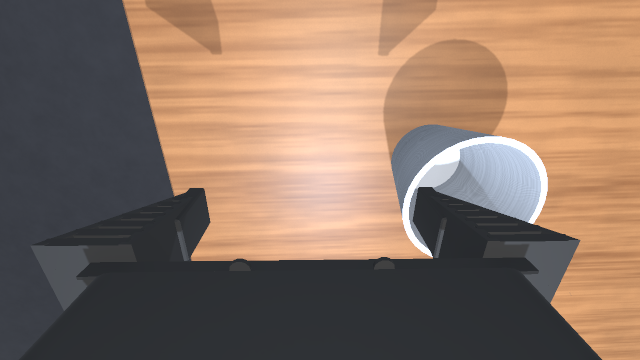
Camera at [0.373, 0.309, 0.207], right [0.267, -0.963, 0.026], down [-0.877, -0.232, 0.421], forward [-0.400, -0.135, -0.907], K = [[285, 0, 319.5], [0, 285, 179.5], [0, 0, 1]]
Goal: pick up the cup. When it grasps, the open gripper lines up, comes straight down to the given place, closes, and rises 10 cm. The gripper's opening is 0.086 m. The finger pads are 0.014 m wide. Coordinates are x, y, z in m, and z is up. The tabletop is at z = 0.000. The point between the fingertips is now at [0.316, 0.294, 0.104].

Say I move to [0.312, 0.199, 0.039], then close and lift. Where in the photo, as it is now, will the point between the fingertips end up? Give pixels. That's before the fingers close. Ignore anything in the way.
[446, 193]

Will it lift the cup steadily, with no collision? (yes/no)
yes

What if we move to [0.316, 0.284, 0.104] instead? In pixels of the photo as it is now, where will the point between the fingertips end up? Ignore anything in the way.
[334, 210]

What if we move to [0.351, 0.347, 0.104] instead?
[188, 85]

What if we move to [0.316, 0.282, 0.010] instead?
[327, 143]

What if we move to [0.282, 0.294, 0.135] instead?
[288, 325]

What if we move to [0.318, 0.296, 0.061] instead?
[309, 161]
